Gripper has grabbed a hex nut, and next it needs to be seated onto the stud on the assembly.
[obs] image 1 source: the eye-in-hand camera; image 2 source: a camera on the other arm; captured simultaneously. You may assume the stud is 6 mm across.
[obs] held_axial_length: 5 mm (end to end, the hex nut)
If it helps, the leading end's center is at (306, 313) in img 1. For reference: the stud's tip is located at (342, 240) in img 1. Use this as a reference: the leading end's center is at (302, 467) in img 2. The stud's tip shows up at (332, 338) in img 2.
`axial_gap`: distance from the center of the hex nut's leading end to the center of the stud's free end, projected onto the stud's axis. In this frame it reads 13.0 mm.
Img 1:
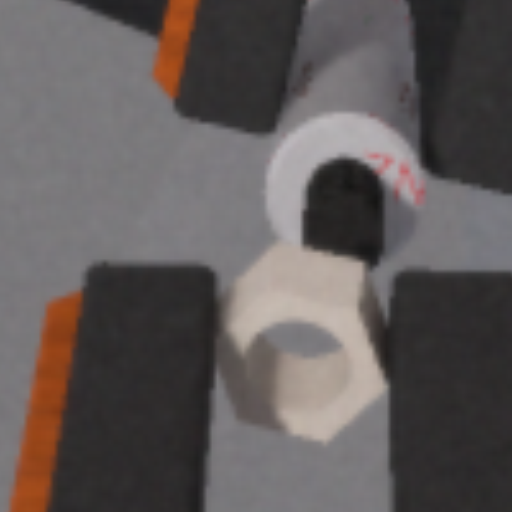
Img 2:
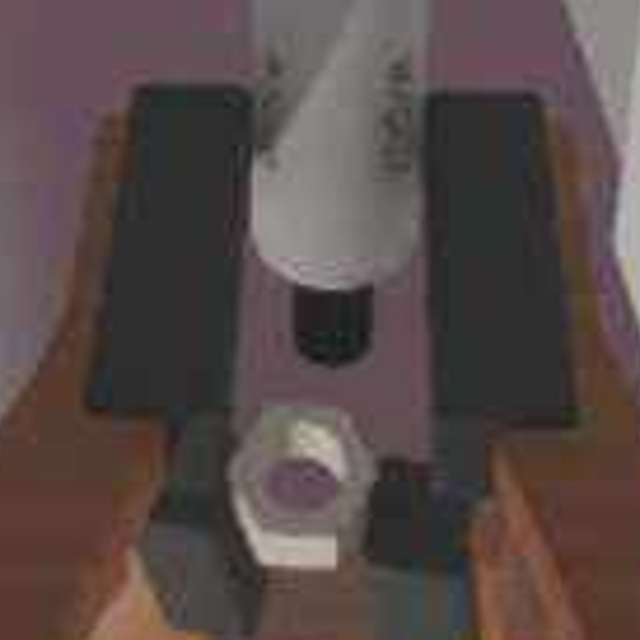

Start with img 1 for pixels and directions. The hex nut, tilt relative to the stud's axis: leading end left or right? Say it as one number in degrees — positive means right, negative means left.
3
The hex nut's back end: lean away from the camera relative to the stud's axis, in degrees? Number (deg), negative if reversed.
16
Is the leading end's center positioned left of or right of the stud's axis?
left
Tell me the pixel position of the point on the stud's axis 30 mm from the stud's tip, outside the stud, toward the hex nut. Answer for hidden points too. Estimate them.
(335, 428)
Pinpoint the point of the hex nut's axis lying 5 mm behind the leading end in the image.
(297, 365)
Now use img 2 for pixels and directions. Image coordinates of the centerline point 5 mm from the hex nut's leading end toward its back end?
(301, 499)
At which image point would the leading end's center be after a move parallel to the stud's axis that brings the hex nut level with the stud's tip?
(304, 331)
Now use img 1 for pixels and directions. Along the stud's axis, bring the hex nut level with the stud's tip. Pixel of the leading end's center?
(312, 241)
